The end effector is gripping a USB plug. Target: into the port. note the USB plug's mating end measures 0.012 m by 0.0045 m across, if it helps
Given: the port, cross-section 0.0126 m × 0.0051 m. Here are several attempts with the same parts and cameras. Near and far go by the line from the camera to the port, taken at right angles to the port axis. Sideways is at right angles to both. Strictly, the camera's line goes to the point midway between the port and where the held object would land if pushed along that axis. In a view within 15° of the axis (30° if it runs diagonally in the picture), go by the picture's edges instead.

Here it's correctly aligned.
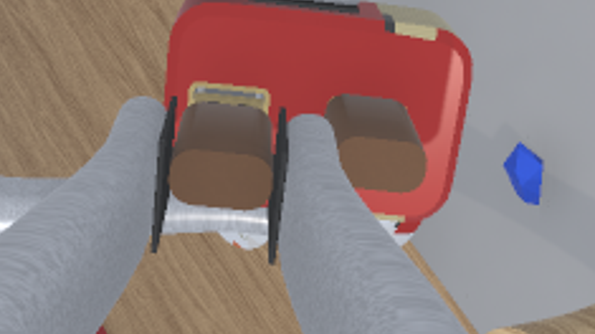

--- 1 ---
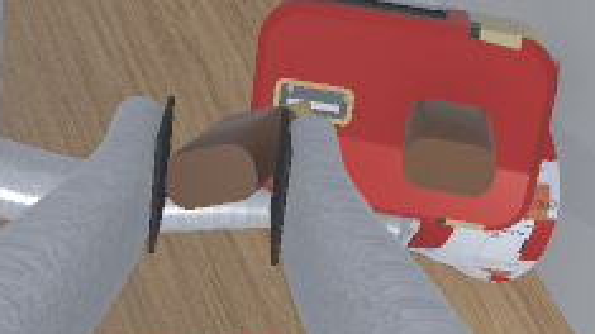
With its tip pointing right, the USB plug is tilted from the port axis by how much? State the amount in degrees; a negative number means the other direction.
9
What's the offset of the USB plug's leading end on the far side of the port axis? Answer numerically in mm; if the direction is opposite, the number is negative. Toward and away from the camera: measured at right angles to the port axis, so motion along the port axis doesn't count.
3.0
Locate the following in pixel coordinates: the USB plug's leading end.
[281, 117]

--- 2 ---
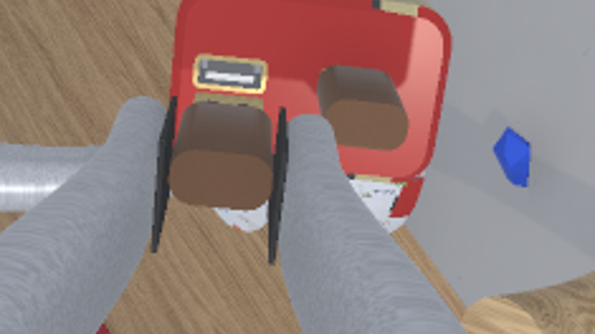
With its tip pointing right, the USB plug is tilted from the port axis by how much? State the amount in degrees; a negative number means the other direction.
0
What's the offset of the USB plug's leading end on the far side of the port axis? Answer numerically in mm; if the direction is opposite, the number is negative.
0.0
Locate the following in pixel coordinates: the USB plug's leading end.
[228, 106]

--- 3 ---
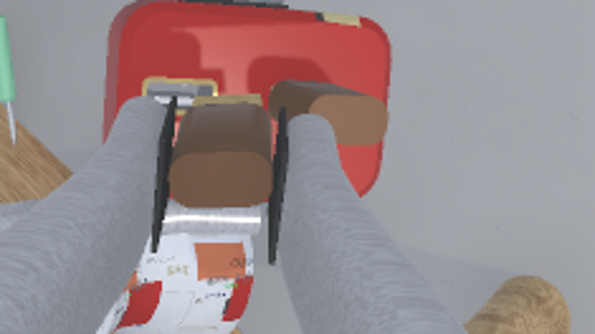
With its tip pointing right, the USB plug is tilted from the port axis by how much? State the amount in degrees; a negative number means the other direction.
16
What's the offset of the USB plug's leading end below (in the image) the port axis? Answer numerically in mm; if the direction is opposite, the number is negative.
0.4
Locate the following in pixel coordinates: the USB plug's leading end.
[228, 106]

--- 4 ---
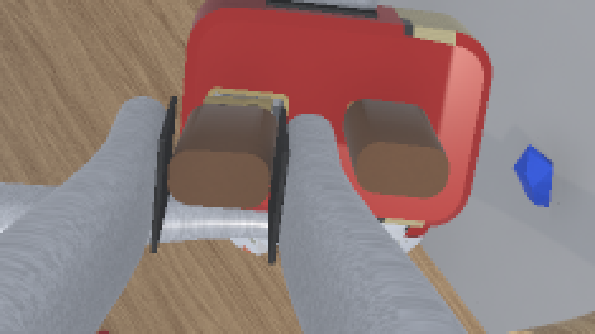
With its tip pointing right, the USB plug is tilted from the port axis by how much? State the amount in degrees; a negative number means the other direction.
4
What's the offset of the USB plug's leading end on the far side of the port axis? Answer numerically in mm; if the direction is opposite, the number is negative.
-0.2
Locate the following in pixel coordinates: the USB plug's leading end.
[238, 108]

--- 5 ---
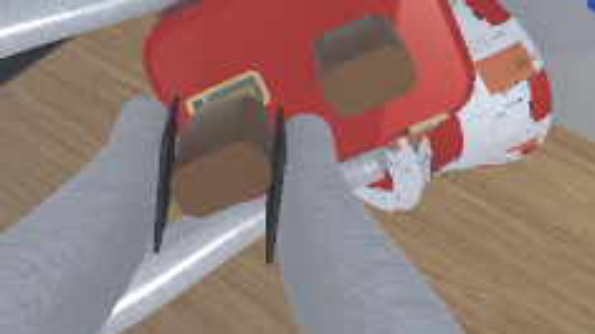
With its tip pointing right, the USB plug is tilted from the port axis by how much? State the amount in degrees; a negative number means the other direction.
0
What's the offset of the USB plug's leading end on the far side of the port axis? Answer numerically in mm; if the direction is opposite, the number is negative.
0.2
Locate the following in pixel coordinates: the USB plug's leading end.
[228, 106]

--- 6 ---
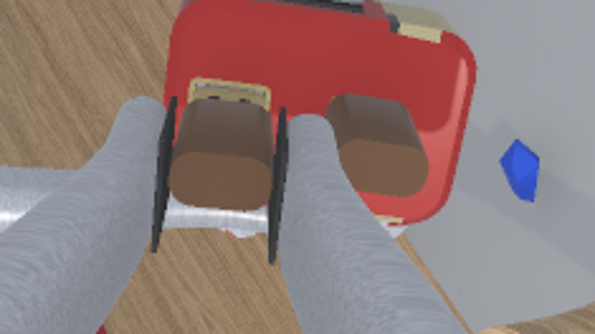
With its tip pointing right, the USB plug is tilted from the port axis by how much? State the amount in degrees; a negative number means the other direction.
0
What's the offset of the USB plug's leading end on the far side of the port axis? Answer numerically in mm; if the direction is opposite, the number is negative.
0.0
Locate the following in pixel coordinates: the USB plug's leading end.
[229, 100]
